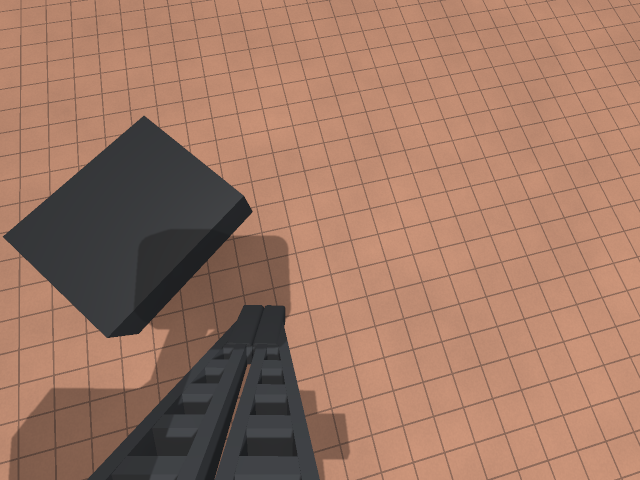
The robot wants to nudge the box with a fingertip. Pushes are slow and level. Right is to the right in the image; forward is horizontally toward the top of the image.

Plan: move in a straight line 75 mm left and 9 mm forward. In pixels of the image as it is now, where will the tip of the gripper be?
(81, 292)

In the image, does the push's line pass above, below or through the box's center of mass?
Below it

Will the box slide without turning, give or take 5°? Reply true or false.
false

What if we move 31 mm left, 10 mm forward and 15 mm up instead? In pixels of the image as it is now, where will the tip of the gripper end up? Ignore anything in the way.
(174, 286)

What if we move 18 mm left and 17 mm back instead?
(217, 358)

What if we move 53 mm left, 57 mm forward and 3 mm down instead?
(157, 186)
